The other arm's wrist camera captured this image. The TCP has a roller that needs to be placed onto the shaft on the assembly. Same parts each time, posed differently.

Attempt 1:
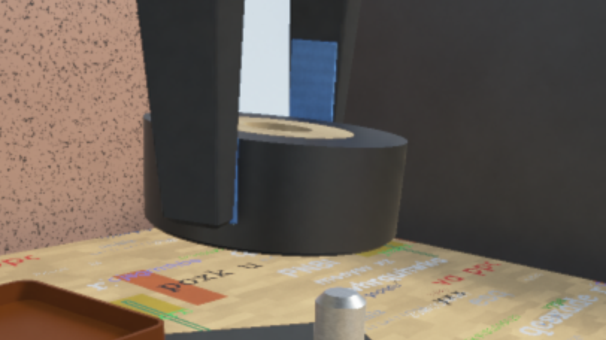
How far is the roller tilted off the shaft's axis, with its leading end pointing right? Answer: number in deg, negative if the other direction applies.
-3
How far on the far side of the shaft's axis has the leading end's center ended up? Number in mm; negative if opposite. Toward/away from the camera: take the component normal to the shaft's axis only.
5.1

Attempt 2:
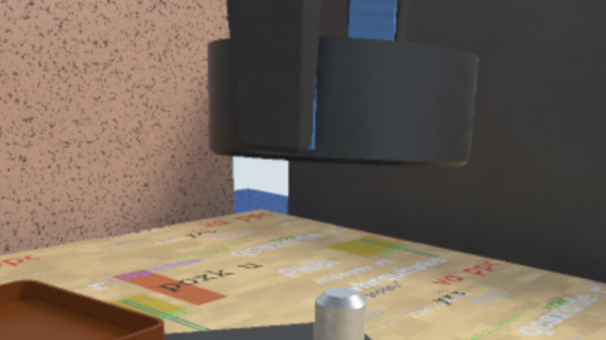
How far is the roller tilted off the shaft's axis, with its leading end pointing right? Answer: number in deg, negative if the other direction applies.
0
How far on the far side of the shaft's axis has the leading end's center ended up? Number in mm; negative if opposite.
4.2

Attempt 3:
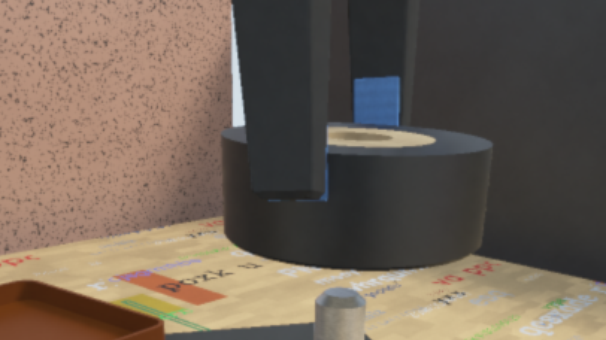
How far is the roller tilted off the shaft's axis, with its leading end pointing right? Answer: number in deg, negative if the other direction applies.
0
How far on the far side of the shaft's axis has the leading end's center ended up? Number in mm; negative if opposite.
0.0

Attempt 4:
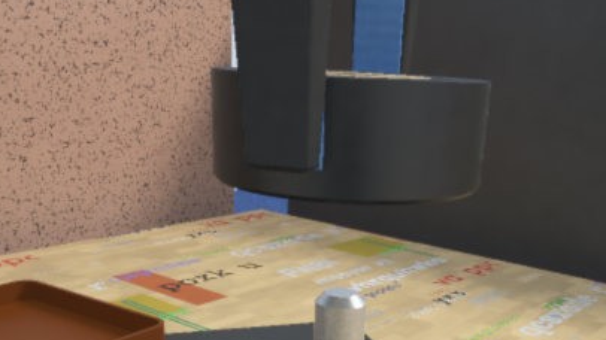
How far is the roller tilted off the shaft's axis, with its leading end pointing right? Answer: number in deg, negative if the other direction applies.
0
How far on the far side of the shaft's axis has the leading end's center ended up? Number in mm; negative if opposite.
0.0
